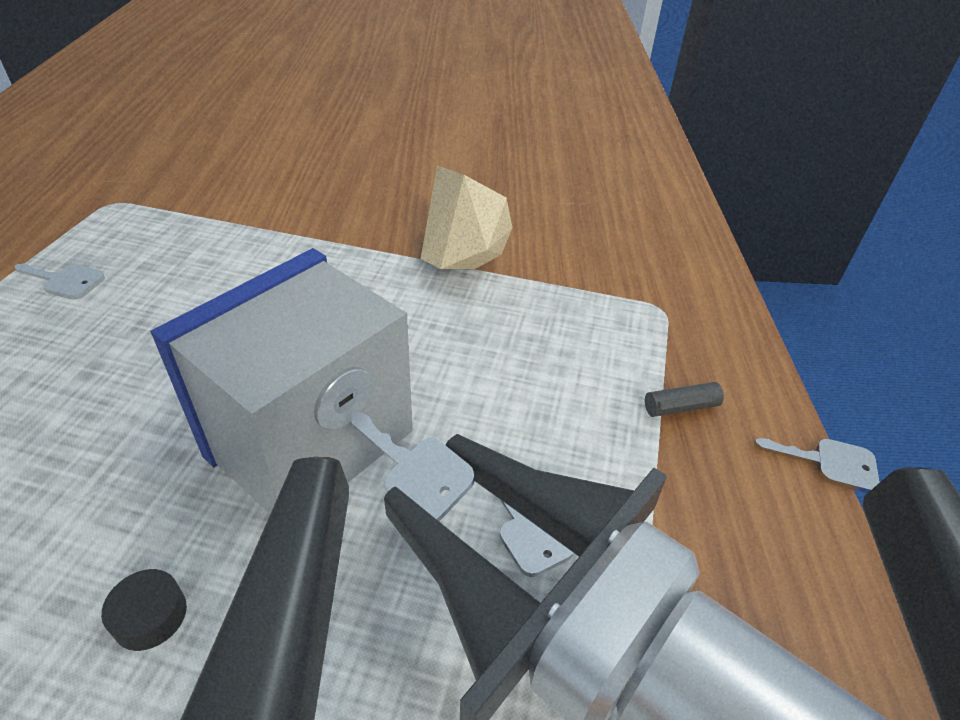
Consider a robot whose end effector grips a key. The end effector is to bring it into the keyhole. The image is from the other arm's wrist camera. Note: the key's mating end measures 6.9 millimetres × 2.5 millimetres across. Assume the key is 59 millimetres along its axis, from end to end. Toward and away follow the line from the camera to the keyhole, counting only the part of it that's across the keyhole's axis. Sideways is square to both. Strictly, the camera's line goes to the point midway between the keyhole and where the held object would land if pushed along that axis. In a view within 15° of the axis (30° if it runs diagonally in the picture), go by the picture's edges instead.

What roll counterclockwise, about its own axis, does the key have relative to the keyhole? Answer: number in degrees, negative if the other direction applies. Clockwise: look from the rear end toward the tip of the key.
14.4

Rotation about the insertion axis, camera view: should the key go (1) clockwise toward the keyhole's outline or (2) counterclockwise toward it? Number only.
1

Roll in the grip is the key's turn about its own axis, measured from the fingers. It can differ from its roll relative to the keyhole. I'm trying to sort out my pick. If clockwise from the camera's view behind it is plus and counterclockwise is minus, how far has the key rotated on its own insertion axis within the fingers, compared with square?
-14.4°

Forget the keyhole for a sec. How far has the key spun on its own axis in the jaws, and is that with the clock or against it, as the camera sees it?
14.4 degrees against the clock

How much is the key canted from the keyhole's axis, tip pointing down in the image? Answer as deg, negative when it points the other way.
-2.6

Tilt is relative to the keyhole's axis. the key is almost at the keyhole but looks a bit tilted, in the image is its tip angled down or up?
its tip is angled up.
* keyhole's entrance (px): [346, 400]
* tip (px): [354, 414]
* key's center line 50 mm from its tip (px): [438, 487]
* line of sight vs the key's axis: 57.1°
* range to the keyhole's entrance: 27.8 cm
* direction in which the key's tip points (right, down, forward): [-0.73, -0.51, 0.46]
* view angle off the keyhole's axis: 55.7°
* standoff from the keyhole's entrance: 8 mm
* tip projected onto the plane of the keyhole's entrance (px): [341, 405]
